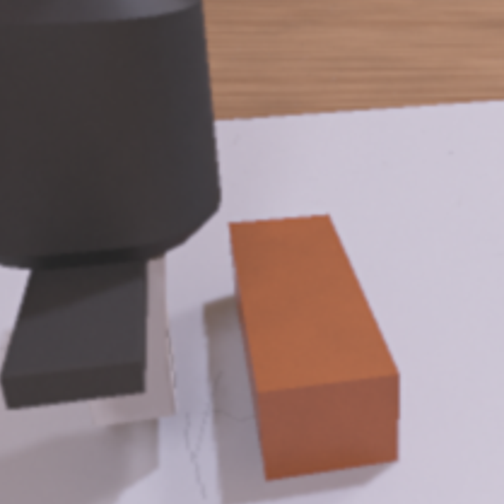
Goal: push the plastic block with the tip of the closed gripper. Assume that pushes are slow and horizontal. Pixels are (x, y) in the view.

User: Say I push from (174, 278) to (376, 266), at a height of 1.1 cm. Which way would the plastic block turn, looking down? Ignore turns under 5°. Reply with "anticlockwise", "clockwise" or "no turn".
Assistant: clockwise
